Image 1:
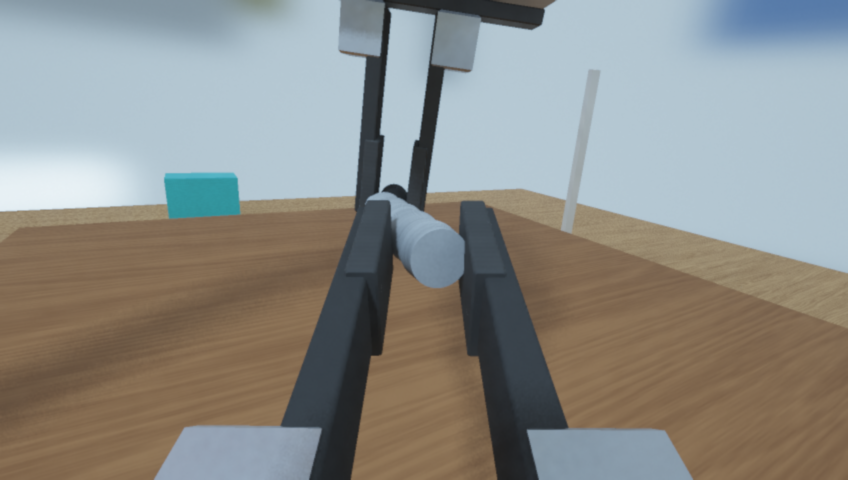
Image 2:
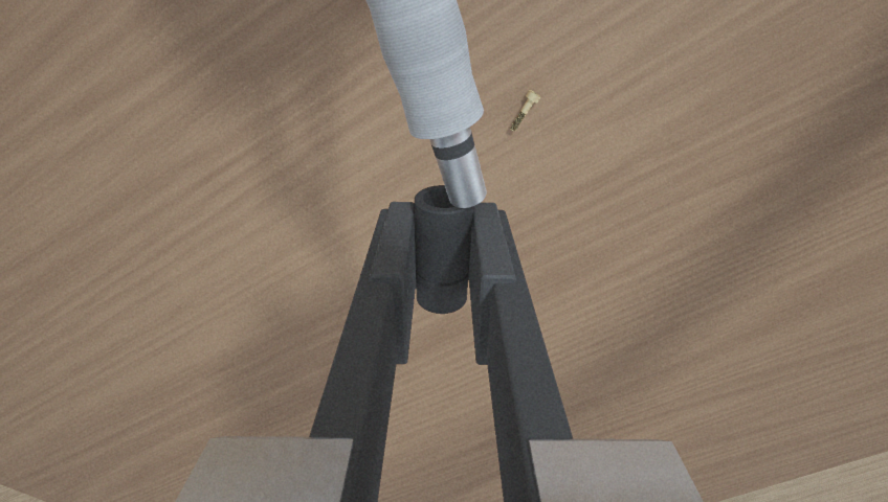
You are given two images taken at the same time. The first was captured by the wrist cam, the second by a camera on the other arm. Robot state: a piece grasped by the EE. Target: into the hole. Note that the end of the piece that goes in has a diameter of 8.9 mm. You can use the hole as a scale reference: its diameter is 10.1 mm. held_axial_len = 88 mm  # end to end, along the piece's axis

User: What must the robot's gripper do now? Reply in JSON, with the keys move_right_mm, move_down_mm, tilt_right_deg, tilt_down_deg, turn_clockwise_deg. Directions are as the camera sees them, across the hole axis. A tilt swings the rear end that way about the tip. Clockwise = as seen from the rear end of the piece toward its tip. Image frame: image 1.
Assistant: {"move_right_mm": 5.4, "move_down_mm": 2.9, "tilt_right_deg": -18, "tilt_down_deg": 3, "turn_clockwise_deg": 0}
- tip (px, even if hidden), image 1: (375, 204)
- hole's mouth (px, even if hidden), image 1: (388, 210)
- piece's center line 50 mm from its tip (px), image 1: (402, 227)
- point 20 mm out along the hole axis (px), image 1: (382, 221)
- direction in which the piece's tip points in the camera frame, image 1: [-0.29, -0.23, 0.93]
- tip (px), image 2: (468, 197)
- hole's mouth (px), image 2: (444, 197)
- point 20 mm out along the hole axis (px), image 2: (446, 114)
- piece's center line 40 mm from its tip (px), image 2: (414, 11)
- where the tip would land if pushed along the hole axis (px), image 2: (468, 202)
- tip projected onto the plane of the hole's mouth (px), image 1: (375, 204)
